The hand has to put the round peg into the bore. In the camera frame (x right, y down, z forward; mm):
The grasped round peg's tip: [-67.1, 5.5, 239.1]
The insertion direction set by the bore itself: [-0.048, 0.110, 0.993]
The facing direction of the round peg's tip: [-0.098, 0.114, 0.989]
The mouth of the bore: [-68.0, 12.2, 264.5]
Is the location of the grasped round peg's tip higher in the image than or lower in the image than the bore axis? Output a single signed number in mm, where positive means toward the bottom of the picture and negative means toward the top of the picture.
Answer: -3.9

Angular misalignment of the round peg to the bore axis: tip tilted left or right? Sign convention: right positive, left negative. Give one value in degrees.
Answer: -3

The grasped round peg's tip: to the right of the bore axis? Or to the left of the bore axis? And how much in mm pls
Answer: left, 0.4 mm
